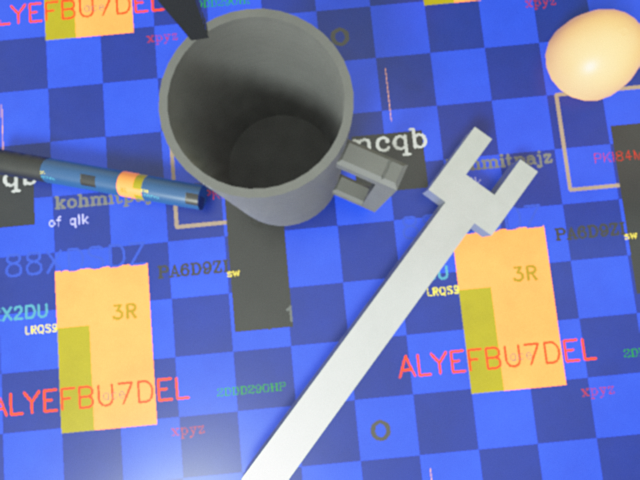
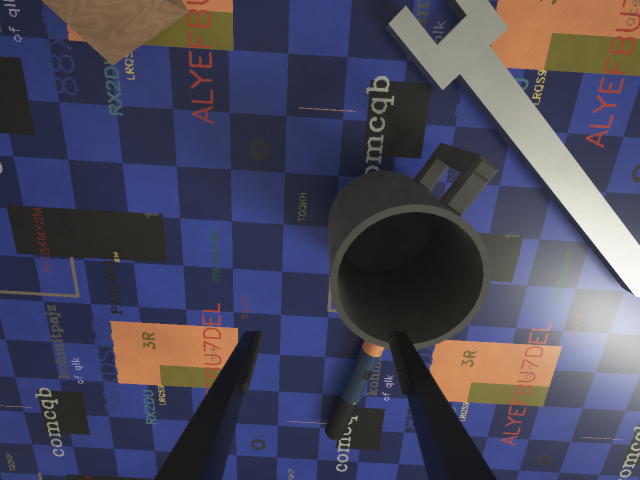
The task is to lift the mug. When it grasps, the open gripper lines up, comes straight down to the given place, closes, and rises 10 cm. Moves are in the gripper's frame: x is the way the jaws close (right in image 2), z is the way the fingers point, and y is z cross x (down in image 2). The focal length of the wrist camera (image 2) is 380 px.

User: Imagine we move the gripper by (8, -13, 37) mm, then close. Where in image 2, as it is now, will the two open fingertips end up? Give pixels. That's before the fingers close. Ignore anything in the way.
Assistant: (287, 271) and (393, 271)

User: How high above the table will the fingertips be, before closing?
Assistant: 88 mm

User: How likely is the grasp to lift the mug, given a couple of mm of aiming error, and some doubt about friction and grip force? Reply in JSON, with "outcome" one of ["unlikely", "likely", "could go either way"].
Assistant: {"outcome": "likely"}

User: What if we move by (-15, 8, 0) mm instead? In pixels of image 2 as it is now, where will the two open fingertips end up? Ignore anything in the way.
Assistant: (227, 351) and (351, 351)

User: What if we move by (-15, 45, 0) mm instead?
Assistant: (233, 419) and (349, 420)

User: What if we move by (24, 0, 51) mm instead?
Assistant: (320, 282) and (417, 282)

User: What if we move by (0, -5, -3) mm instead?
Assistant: (259, 328) and (389, 329)

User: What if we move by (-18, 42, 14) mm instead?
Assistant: (235, 392) and (342, 392)

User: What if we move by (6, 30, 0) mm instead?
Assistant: (277, 392) and (396, 392)

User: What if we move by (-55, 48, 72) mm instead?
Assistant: (198, 335) and (280, 335)

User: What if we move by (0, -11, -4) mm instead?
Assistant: (258, 316) and (391, 317)
